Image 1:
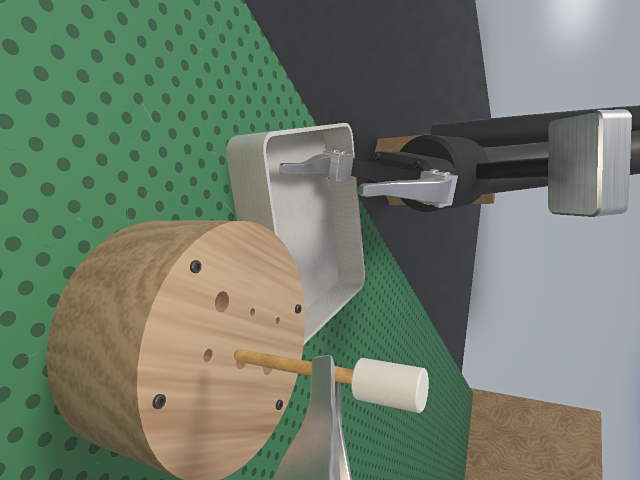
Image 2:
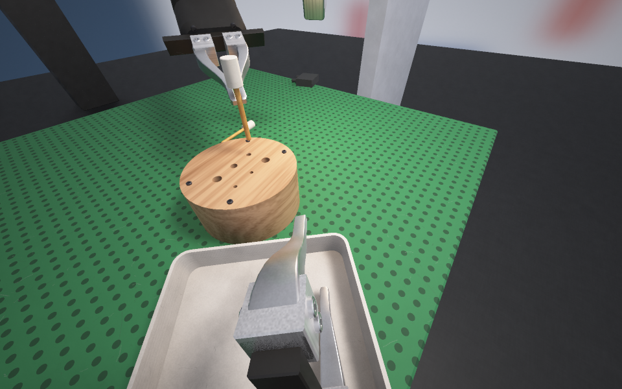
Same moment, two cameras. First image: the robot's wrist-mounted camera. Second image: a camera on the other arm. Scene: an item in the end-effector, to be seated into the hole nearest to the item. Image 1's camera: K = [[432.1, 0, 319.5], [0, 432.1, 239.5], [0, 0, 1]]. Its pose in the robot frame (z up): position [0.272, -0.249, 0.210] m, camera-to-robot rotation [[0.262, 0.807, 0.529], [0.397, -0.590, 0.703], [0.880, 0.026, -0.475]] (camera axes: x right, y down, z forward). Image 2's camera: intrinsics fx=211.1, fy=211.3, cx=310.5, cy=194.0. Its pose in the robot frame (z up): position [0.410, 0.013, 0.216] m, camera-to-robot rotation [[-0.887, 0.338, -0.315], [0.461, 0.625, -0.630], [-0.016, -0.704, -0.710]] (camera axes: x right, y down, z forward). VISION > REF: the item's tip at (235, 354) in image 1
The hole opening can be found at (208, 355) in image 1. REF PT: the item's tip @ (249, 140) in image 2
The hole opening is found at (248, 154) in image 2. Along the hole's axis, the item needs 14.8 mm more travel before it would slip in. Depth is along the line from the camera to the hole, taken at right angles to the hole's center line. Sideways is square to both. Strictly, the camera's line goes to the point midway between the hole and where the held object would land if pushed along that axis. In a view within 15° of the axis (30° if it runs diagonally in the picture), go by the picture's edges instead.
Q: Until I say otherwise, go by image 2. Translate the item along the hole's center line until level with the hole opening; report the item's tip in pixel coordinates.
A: (252, 153)
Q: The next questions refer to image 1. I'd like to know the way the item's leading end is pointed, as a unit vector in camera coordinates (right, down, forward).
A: [-0.88, -0.03, 0.48]
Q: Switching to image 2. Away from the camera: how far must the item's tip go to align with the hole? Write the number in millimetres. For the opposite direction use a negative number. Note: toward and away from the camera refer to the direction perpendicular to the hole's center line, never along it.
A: 0
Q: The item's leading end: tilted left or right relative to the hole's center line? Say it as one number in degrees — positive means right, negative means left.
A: 0
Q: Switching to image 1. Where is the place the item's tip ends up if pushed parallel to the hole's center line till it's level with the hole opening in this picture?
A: (204, 348)
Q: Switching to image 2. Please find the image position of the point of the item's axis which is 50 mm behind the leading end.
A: (235, 84)
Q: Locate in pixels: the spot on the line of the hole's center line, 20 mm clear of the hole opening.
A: (243, 136)
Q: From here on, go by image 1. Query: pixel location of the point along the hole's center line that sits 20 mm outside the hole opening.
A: (250, 364)
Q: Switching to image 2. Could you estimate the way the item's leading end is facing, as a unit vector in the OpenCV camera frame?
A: [0.02, 0.70, 0.71]
